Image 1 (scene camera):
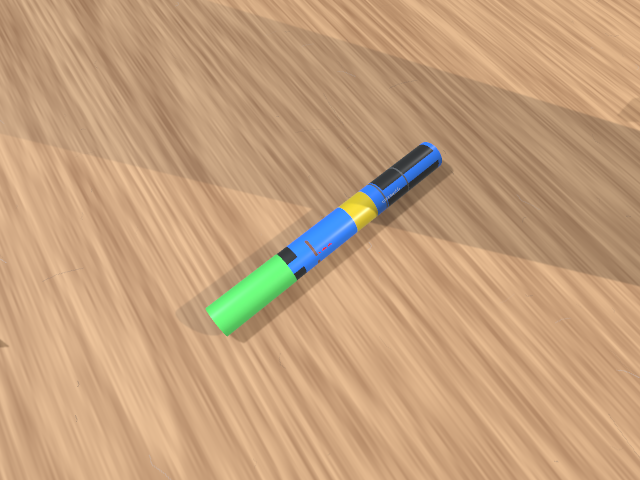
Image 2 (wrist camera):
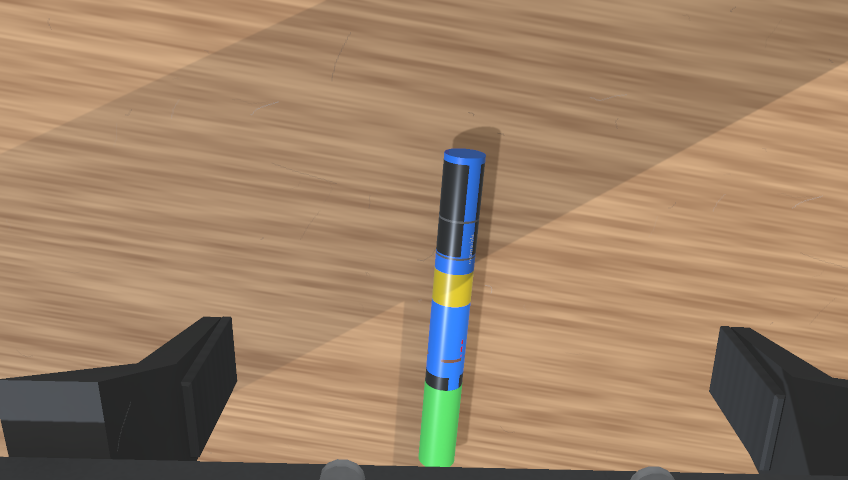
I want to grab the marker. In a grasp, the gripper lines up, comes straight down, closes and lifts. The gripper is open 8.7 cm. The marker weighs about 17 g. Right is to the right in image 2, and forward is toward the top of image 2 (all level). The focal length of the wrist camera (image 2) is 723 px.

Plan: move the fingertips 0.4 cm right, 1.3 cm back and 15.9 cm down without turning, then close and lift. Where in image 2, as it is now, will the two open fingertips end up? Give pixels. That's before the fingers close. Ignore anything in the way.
(354, 181) and (575, 185)

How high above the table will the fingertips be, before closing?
0.3 cm

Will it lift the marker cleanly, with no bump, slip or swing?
Yes

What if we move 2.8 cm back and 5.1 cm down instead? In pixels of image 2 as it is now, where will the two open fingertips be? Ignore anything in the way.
(296, 347) and (629, 354)

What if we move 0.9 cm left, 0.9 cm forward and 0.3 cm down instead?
(185, 297) and (662, 306)
